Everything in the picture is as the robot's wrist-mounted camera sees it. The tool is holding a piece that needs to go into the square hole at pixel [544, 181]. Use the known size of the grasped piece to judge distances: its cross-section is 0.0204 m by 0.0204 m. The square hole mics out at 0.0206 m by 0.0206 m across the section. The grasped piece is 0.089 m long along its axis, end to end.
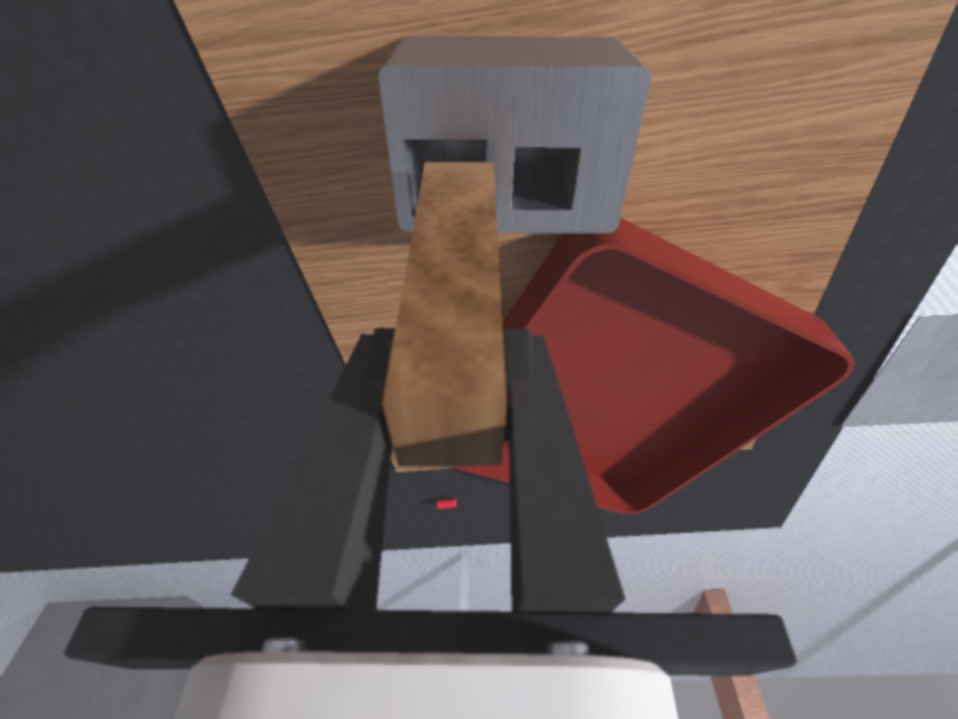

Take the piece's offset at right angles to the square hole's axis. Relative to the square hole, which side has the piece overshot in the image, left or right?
Left
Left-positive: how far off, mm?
27 mm
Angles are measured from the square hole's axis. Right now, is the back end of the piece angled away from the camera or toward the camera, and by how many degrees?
Away from the camera, 2.8 degrees
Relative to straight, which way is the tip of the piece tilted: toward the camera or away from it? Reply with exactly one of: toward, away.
toward
